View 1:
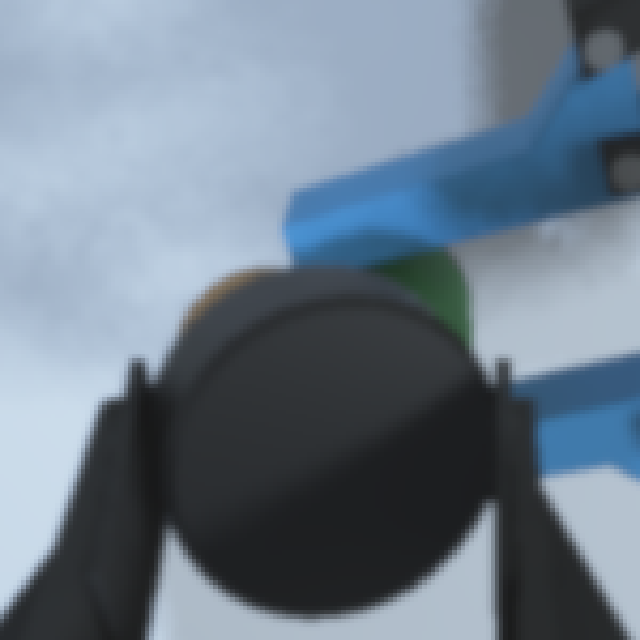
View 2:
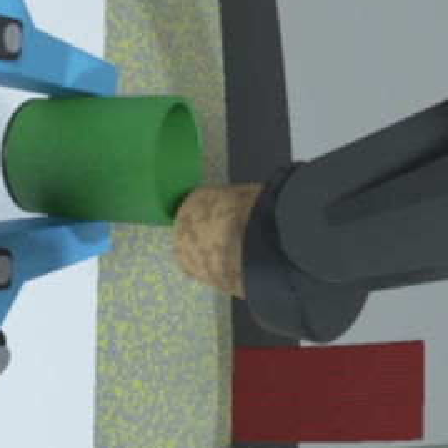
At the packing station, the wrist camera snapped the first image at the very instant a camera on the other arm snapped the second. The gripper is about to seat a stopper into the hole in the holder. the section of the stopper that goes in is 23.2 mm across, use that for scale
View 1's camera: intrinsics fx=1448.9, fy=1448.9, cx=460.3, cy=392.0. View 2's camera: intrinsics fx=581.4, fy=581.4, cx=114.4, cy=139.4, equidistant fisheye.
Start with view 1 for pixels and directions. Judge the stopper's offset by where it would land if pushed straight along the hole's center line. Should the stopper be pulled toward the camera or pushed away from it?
pushed

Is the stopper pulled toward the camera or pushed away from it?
pulled

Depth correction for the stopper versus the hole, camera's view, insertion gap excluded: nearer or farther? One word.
farther

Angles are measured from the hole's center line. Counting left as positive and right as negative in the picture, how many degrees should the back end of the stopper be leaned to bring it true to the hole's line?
18°

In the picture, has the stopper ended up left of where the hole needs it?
Yes

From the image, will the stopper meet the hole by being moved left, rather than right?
No

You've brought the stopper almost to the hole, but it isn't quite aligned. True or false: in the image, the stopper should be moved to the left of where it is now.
False

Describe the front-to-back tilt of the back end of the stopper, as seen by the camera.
Leaning toward the camera

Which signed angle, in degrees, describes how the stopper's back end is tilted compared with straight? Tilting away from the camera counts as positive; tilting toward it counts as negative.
-11°
